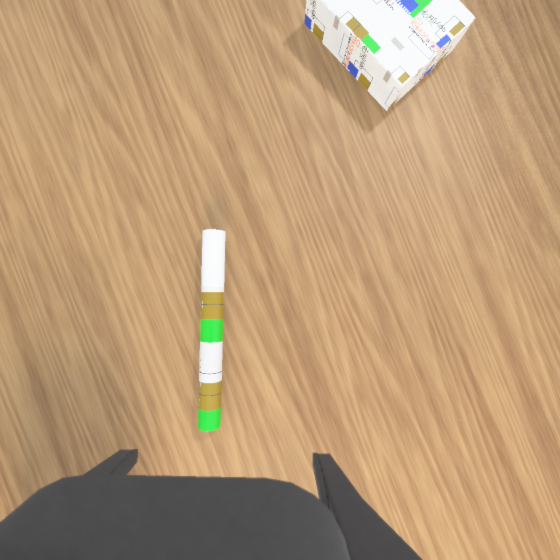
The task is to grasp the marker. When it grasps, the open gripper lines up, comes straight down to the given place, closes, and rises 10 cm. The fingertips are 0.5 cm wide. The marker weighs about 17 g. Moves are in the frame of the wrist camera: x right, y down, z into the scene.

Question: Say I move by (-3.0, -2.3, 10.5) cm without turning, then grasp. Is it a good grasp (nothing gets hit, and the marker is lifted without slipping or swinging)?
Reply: Yes.

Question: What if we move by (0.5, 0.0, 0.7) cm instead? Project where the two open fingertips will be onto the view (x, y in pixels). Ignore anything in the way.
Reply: (158, 446) and (323, 449)

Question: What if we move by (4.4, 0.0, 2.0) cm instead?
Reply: (254, 430) and (405, 433)
